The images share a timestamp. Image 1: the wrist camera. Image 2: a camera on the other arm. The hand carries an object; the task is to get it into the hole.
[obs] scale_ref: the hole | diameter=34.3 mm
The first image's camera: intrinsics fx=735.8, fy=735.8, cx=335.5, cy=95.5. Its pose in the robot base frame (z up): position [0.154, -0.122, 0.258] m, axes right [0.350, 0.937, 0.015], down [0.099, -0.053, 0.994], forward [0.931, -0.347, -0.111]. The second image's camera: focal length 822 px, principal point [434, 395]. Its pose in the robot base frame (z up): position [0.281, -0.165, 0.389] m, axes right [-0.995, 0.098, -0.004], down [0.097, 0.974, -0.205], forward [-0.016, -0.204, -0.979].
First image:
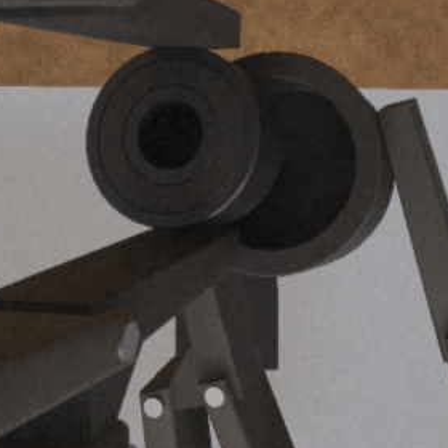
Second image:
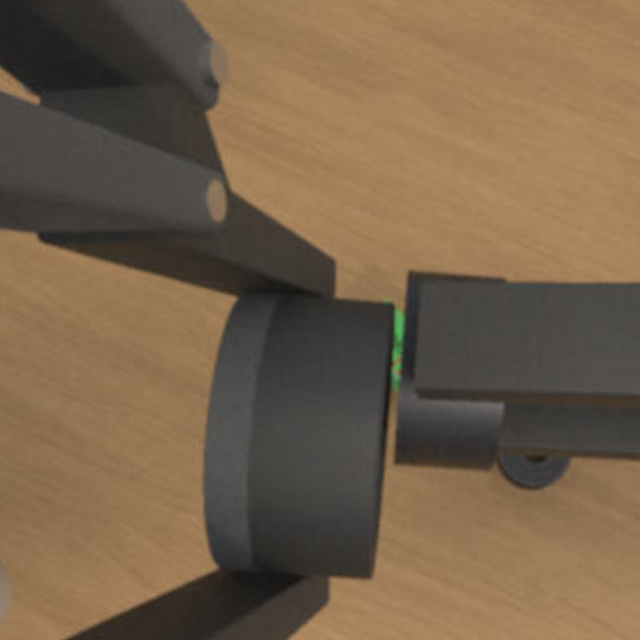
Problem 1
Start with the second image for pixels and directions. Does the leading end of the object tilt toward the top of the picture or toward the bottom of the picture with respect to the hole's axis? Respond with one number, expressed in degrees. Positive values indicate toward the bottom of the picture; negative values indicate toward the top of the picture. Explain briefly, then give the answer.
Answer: Leading end at [400, 367]
10 mm back along its center line: [457, 372]
If it were straight, that would be at [457, 372]
The difference has a component of 0.4 px toward the top of the picture
At about 5.75 px/mm, that's 0.4 / 5.75 = 0.1 mm
Its rear end leans asin(0.1 / 10) = 1° that way, so its leading end points toward the bottom of the picture
Answer: 1

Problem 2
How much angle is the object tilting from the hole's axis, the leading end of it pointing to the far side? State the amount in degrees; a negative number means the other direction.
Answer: -1

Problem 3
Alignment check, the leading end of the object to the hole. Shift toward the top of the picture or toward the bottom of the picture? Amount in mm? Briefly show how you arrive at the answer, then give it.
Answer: Leading end at [400, 367], hole at [384, 440]
Gap along the axis ≈ 1.6 mm
Pushed straight in, it lands at [391, 367]
Its miss has a component of 73.5 px toward the top of the picture
Scale that way ≈ 5.9 px/mm
Offset = 73.5 / 5.9 = 12.5 mm
Answer: 12.5 mm down

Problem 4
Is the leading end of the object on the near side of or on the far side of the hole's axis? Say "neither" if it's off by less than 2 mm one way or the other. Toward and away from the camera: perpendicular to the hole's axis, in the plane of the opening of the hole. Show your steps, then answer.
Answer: The second image: leading end at [400, 367], hole at [384, 440]
The first image: leading end at [204, 143], hole at [270, 161]
Let g be the gap along the axis, d the offset away from the second image's camera, and s the offset downward in the second image
s ≈ -12.5 mm
In the second image it looks 1.7 mm out along the axis: 1.0 g + 0.03 d = 1.7
In the first image it looks -0.1 mm across the axis (down is positive): -0.9 d - 0.44 s = -0.1
Solving: g = 1.5 mm, d = 6.2 mm
Answer: far side
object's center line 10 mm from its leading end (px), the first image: [184, 138]
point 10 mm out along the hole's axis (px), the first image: [255, 157]
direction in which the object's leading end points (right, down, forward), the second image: [-1.00, -0.07, -0.04]
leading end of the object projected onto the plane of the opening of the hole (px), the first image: [207, 144]

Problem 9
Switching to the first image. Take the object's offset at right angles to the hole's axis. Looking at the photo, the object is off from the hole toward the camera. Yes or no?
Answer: No

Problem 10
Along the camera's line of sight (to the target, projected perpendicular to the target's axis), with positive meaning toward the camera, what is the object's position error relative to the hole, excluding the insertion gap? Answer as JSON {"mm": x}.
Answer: {"mm": -13.9}
